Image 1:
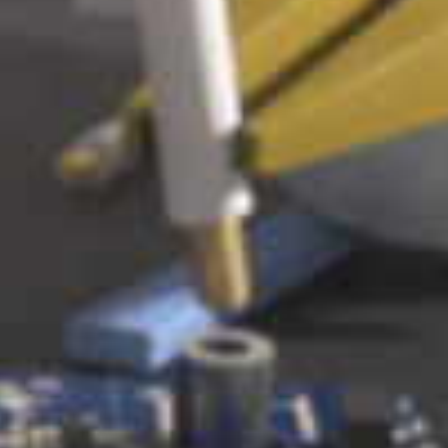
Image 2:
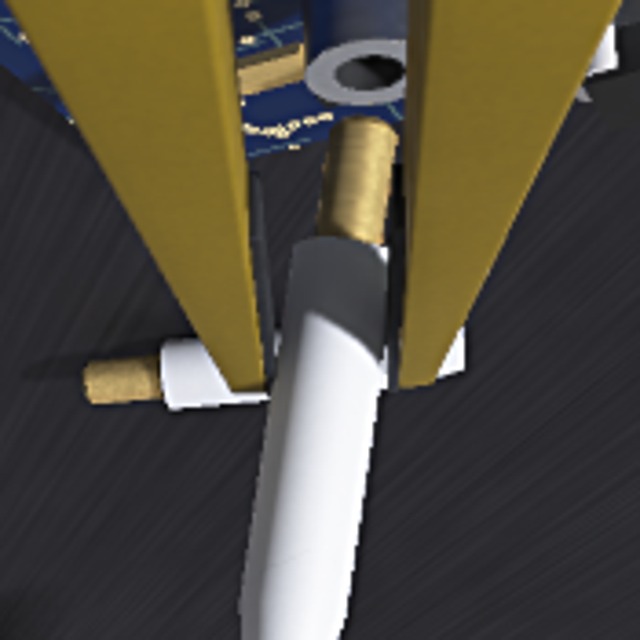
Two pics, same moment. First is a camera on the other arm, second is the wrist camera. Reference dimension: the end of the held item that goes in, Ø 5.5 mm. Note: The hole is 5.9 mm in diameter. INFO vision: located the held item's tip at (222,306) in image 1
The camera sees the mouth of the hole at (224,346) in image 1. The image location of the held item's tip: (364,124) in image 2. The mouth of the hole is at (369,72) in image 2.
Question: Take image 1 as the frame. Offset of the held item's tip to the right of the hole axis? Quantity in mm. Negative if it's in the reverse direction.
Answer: -1

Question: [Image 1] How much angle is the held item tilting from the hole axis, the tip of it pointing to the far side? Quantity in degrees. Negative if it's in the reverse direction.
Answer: 3

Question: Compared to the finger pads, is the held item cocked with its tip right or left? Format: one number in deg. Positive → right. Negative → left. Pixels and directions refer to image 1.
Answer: 10

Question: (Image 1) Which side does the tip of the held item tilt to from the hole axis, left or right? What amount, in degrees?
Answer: 11 degrees right

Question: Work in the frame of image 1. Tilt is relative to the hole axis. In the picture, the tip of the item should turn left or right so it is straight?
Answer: left

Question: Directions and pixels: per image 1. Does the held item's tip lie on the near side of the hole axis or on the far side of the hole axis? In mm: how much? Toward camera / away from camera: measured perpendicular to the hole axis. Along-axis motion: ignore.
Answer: 0 mm
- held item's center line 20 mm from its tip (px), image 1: (197,131)
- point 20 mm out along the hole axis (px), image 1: (237,169)
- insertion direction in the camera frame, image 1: [-0.02, 0.94, 0.35]
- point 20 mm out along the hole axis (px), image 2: (378,302)
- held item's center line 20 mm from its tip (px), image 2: (329,362)
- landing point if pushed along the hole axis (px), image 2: (362,73)
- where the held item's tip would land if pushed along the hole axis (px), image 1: (219,345)

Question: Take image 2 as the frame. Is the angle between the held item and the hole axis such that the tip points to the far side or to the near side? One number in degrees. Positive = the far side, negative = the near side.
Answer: -5

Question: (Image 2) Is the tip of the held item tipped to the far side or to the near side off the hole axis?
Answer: near side
